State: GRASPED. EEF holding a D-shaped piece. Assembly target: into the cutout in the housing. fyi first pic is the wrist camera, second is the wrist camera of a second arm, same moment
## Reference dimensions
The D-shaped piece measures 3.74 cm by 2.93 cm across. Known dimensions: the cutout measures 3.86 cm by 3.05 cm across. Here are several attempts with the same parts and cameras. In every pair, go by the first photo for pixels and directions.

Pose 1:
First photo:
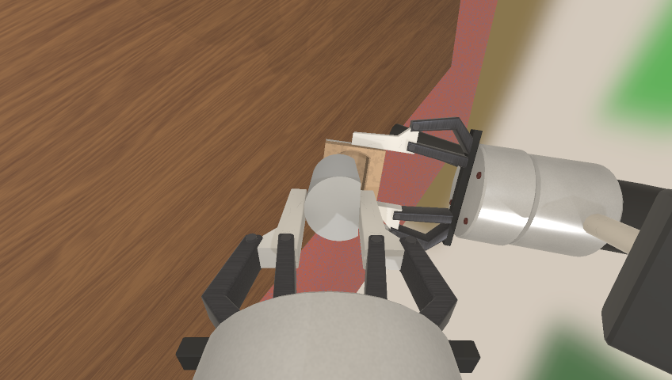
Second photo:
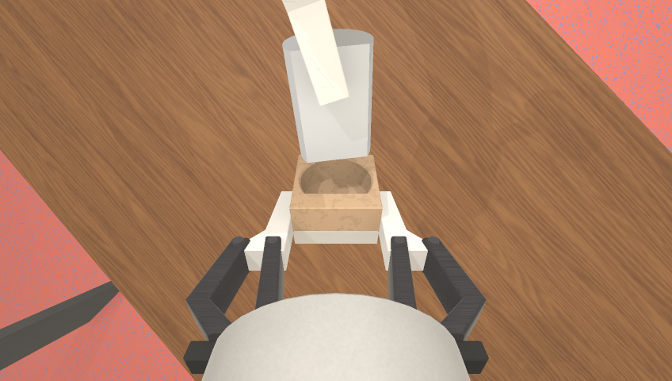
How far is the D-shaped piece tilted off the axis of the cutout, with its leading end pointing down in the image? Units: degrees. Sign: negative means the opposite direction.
-3
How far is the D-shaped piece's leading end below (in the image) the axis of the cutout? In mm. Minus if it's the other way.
-1
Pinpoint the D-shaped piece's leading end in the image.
(338, 179)

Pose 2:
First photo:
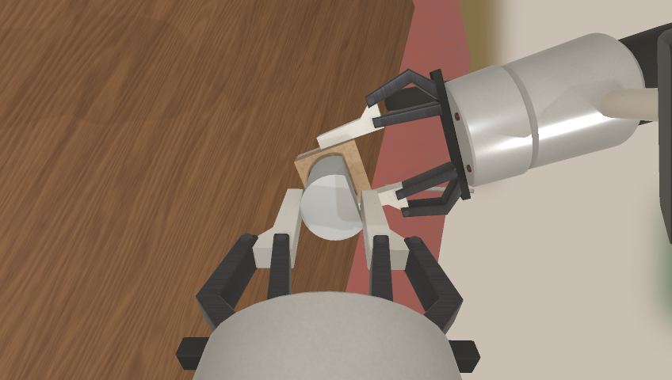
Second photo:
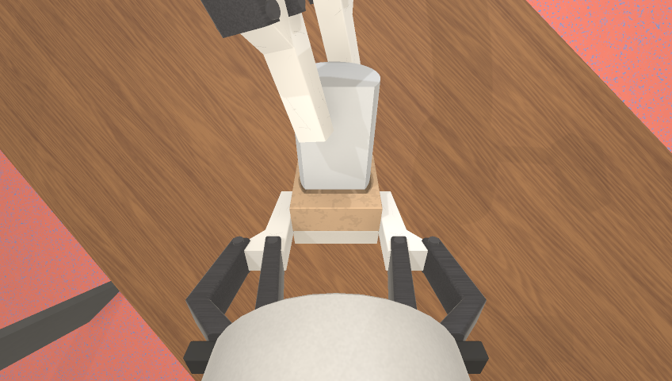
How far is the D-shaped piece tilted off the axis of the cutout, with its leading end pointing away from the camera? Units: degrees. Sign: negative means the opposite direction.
0
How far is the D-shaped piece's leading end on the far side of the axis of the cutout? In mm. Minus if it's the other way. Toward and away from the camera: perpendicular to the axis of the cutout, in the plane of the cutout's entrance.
1
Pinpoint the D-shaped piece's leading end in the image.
(335, 181)
